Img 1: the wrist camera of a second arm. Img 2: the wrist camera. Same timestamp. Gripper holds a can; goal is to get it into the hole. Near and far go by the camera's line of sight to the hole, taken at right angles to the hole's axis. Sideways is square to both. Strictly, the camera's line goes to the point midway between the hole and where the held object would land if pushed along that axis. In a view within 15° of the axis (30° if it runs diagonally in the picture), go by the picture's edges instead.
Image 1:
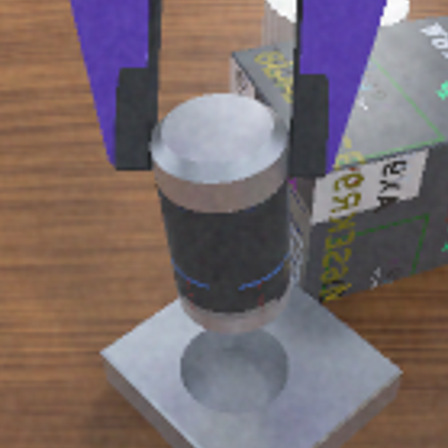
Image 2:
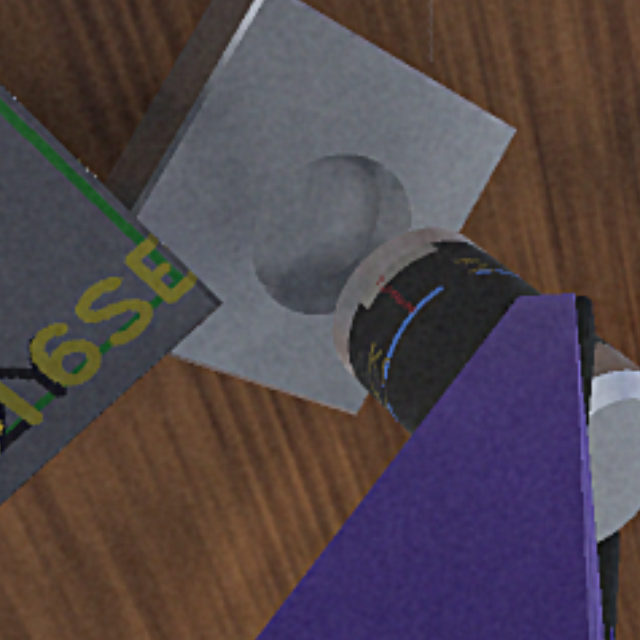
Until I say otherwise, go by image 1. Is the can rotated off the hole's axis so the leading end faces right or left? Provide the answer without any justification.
right
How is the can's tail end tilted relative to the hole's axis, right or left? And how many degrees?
left, 4.2°
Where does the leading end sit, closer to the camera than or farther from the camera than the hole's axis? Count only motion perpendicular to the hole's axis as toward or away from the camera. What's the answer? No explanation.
farther
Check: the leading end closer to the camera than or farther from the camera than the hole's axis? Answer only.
farther
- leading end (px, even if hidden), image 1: (235, 295)
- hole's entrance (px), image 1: (234, 366)
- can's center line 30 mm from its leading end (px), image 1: (222, 174)
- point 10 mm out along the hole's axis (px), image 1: (234, 337)
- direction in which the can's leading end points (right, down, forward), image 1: [0.06, 0.56, 0.82]
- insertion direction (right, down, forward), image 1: [-0.01, 0.56, 0.83]
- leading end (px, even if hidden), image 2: (405, 300)
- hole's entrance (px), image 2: (335, 235)
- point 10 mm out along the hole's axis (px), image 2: (369, 261)
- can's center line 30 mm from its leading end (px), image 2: (548, 425)
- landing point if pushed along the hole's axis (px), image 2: (326, 239)
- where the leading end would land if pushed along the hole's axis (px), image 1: (234, 361)
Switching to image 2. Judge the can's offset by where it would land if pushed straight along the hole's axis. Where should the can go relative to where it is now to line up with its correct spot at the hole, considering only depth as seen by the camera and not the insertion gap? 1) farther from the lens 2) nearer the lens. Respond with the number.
1
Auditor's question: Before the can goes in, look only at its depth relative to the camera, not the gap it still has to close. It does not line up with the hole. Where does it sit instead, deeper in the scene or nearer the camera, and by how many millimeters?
Nearer the camera, 1 mm
